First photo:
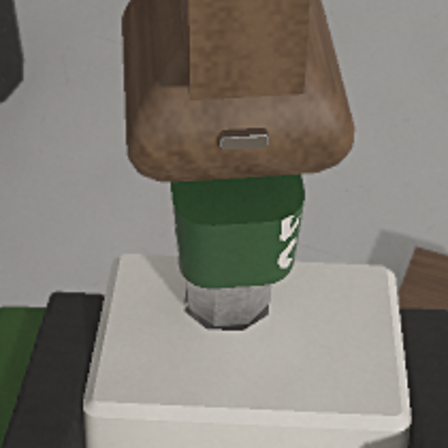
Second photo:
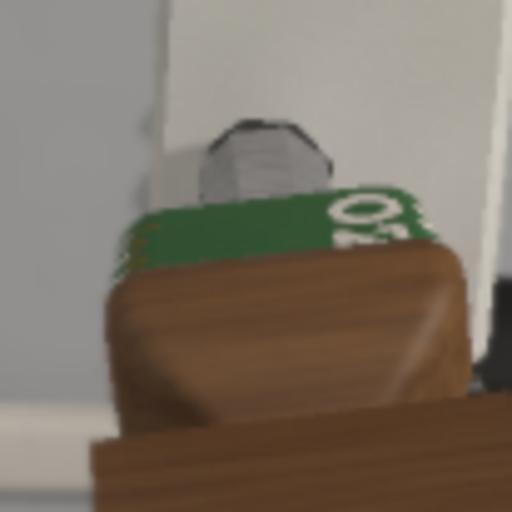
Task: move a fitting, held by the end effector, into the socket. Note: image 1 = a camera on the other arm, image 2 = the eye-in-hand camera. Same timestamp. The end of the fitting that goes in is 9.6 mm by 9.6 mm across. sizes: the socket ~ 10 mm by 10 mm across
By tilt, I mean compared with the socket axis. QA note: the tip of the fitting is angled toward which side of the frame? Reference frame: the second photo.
Left

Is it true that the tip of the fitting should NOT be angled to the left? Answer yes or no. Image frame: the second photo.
yes
